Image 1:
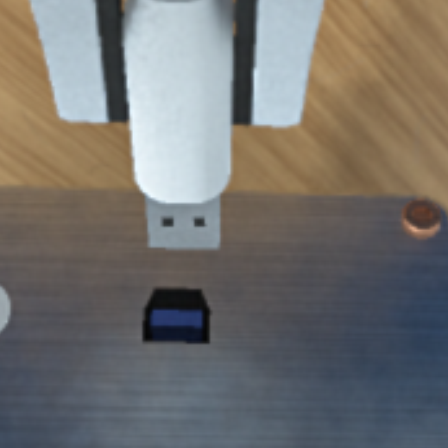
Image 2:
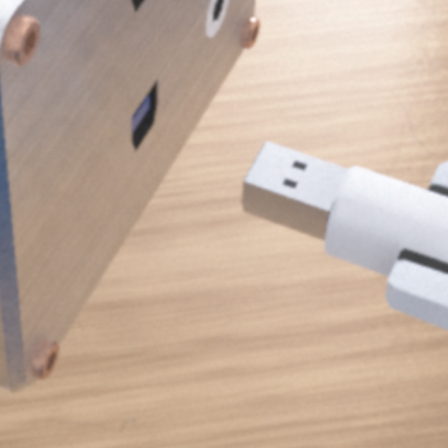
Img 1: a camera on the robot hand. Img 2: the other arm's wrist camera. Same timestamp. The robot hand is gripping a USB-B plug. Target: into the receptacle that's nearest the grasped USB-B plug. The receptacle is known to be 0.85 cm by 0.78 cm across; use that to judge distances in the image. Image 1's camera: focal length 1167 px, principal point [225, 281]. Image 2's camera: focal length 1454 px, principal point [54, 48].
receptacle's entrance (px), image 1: [176, 315]
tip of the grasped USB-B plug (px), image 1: [185, 222]
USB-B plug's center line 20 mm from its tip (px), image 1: [181, 112]
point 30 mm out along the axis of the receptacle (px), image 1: [170, 180]
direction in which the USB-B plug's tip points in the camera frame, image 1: [-0.01, 0.51, 0.86]
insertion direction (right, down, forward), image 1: [-0.01, 0.49, 0.87]
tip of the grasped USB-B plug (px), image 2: [251, 179]
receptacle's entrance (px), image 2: [144, 117]
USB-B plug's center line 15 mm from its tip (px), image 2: [360, 217]
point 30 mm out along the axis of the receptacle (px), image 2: [356, 187]
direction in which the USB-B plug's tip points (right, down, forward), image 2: [-0.89, -0.30, 0.35]
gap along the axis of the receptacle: 16.3 mm
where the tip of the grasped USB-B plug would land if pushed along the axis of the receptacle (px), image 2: [141, 141]
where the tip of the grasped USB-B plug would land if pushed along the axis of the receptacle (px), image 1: [187, 291]
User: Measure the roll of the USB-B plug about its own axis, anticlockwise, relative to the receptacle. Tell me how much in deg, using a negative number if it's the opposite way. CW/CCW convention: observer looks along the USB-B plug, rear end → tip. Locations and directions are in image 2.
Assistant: 0
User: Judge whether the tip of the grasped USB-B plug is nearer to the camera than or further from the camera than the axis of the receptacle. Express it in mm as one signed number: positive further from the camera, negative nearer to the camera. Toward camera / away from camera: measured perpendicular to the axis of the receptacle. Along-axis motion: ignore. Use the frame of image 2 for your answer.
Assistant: 1.8
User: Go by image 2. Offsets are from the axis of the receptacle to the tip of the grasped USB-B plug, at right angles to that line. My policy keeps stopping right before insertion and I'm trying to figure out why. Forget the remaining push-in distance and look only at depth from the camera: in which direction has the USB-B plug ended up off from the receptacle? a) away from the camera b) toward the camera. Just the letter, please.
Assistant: a
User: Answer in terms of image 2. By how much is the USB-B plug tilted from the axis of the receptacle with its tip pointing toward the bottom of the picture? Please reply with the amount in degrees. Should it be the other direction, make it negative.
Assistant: -1
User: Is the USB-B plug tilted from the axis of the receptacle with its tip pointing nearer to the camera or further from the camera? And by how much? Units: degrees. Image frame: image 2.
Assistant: 1 degree nearer
